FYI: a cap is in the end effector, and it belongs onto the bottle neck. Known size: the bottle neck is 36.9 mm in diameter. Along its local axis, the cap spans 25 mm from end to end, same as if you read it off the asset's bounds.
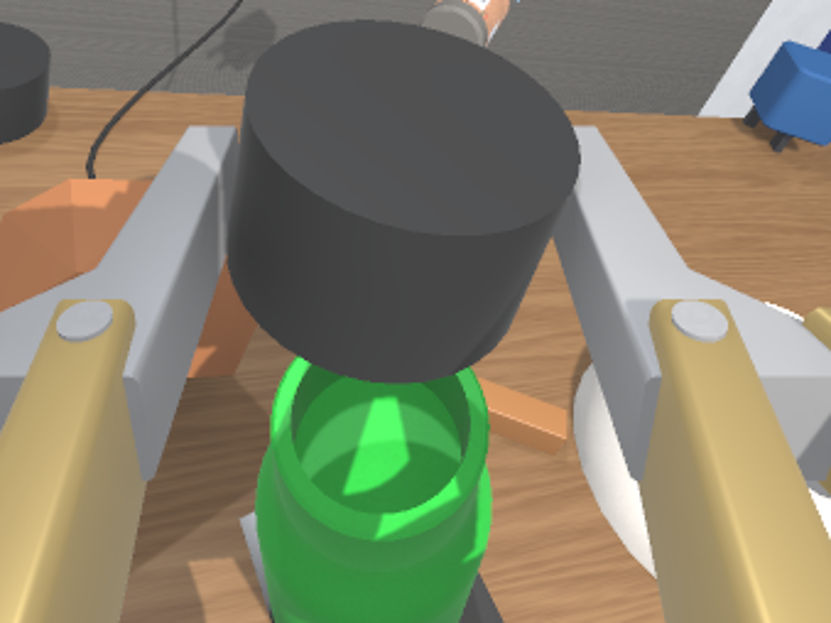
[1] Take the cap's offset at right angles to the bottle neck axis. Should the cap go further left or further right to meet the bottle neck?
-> right
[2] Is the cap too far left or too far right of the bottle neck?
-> left
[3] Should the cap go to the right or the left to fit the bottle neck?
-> It should go to the right.
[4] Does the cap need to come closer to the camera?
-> Yes.
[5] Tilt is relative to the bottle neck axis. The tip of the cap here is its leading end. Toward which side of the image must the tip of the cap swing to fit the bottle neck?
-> Right
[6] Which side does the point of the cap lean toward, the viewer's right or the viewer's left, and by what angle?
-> The viewer's left, 9°
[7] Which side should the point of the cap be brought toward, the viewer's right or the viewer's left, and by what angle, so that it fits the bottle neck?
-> The viewer's right, 9°
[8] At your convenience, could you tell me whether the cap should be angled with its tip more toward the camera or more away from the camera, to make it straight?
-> Away
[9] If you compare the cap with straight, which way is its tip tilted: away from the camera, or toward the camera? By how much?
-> Toward the camera, 8 degrees
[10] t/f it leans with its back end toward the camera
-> false
